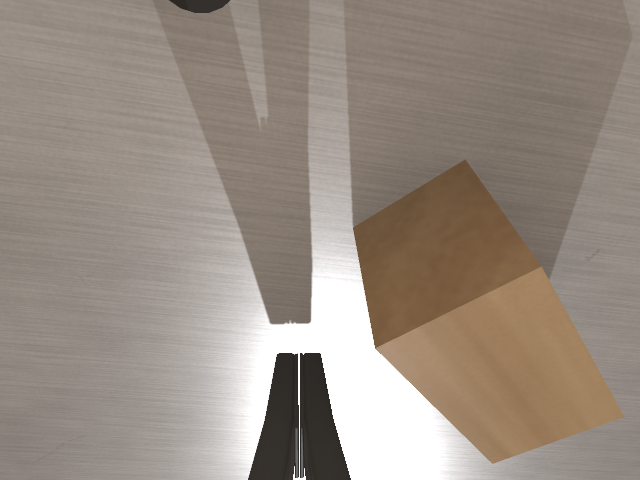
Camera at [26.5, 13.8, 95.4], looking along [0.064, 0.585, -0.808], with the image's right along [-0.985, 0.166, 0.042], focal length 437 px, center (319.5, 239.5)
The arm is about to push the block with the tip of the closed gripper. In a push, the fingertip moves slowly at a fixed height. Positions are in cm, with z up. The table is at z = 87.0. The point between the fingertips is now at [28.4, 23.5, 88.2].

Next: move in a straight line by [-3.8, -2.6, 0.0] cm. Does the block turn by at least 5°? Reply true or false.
true
